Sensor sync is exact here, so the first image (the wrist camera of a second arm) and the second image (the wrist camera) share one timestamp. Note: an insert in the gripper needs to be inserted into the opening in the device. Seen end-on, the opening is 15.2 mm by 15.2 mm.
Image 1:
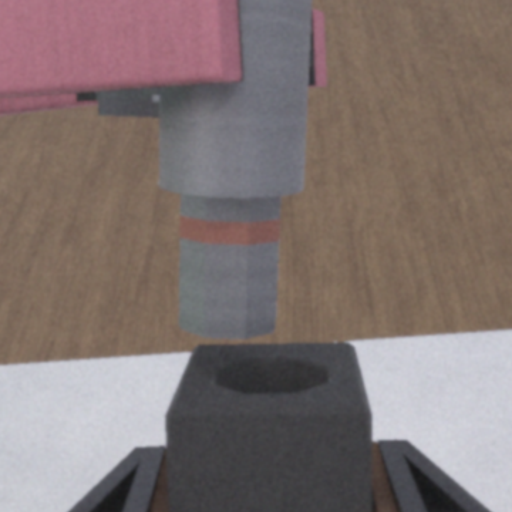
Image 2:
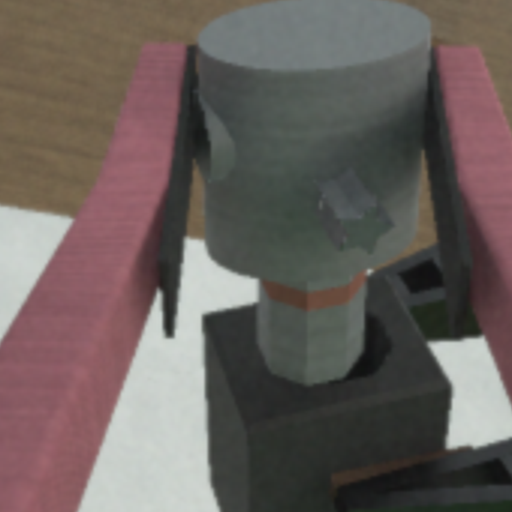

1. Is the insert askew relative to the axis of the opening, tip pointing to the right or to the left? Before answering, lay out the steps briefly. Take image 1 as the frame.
Tip at (228, 326)
30 mm back along its center line: (234, 107)
If it were straight, that would be at (221, 107)
The difference has a component of 12.9 px to the right
At about 7.56 px/mm, that's 12.9 / 7.56 = 1.7 mm
Its back end leans asin(1.7 / 30) = 3° that way, so its tip points to the left
Final answer: left
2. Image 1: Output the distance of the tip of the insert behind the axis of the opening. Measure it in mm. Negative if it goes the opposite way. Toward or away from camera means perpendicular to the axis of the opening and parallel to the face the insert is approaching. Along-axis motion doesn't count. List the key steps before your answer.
Image 1: tip at (228, 326), opening at (271, 374)
Image 2: tip at (310, 351), opening at (335, 341)
Let g be the gap along the axis, d the offset away from image 1's camera, and s the offset to the right in image 1
s ≈ -5.7 mm
In image 1 it looks 6.8 mm out along the axis: 0.95 g + 0.3 d + 0.01 s = 6.8
In image 2 it looks -3.4 mm across the axis (right is positive): -0.91 d - 0.41 s = -3.4
Solving: g = 5.2 mm, d = 6.3 mm
Final answer: 6.3
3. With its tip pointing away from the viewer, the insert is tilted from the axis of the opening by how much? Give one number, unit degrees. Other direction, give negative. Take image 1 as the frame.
1
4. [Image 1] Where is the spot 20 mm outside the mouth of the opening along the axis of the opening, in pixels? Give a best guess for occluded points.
(267, 225)
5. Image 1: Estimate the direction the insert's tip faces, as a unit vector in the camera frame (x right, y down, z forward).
[-0.04, 0.98, 0.21]
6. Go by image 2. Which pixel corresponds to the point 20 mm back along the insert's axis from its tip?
(312, 231)
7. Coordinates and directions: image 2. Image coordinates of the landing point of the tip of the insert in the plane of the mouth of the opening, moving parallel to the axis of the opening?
(309, 379)
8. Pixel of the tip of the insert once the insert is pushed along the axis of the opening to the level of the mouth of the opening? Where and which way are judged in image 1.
(229, 362)
